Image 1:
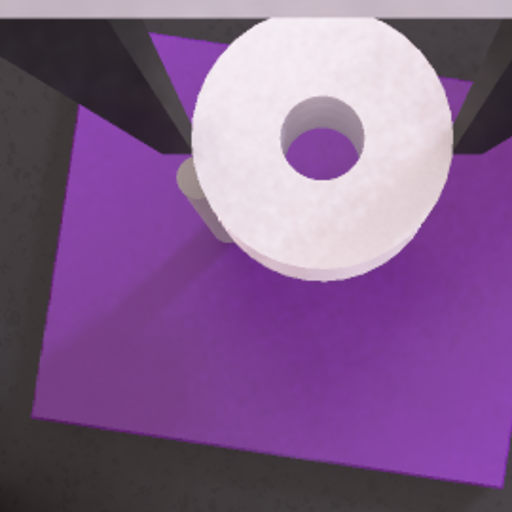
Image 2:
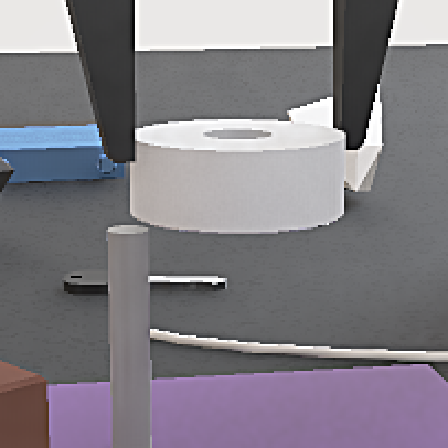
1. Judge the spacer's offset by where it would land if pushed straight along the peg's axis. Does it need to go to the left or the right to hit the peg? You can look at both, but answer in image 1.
left
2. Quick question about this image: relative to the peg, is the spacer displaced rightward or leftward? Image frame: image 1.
It's displaced rightward.
